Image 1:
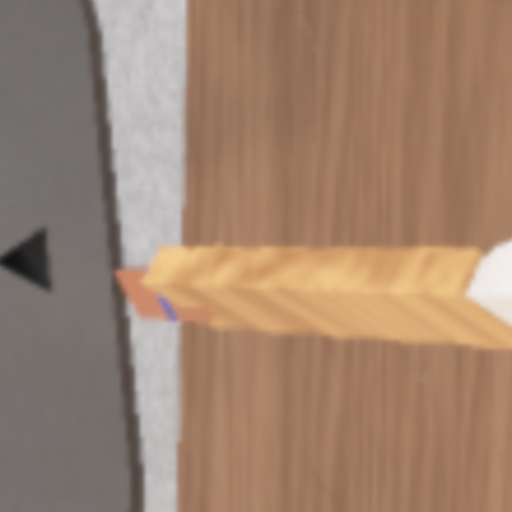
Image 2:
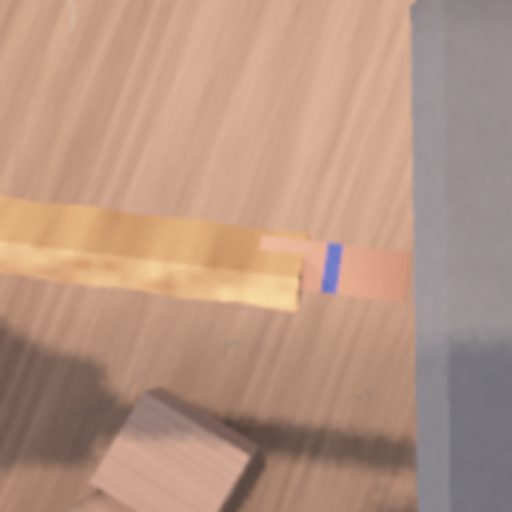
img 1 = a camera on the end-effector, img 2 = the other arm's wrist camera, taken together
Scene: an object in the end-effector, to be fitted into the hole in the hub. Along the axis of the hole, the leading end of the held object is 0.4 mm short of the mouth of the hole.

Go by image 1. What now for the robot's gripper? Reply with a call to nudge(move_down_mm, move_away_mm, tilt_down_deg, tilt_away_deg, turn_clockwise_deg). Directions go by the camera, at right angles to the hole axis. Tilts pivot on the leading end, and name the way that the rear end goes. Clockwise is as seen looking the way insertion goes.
nudge(-3.5, -6.3, -8, 2, -32)
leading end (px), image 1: (138, 285)
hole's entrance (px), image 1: (31, 260)
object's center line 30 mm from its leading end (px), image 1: (386, 294)
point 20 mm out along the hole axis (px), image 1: (171, 212)
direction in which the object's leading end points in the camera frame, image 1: [-0.54, 0.01, 0.84]
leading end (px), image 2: (408, 284)
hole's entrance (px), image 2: (414, 320)
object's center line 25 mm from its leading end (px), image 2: (40, 239)
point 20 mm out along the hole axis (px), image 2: (93, 324)
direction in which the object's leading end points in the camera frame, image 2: [0.99, 0.12, -0.06]
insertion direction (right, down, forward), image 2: [1.00, -0.01, -0.07]
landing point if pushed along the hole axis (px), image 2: (414, 284)
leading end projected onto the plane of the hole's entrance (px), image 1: (135, 285)
